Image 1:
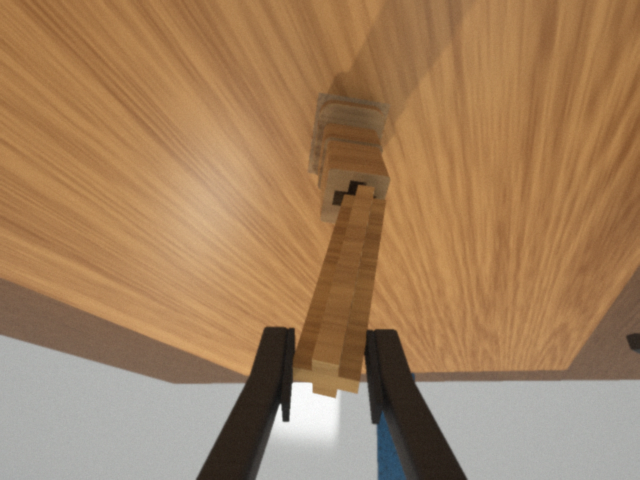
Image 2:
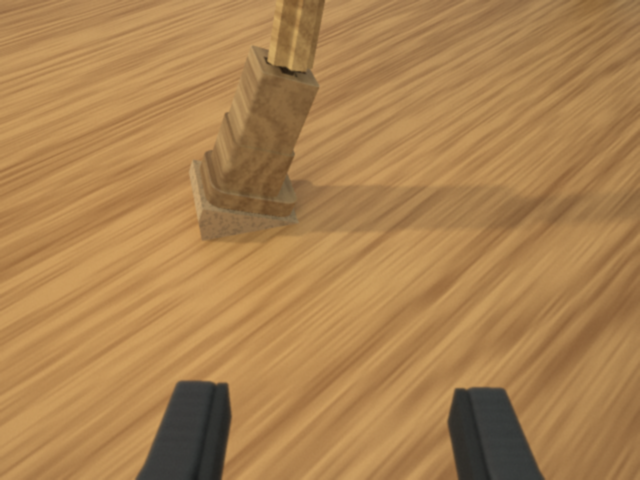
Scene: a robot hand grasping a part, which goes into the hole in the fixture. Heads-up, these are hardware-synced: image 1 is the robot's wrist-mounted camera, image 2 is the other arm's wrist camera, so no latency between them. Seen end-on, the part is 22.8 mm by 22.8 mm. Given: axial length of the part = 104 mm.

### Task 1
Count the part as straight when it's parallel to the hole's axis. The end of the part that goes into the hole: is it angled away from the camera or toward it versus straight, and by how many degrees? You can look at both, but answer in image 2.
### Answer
Toward the camera, 8°
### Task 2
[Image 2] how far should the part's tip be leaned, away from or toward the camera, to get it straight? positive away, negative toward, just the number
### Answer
+8°
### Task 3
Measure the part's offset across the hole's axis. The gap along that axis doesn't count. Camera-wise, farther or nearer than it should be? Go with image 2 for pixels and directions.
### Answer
Nearer
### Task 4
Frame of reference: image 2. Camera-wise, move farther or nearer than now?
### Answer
Farther
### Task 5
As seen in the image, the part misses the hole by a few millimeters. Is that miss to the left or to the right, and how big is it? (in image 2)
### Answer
To the right, 2.4 mm
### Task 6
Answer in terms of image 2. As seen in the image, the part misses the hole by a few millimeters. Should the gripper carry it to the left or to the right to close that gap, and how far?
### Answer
To the left, 2.4 mm
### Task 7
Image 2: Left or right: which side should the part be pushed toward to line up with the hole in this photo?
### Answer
left
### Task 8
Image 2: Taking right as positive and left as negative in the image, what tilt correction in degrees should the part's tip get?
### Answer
-11°
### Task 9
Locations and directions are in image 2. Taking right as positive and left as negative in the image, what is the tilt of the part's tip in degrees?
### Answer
11°
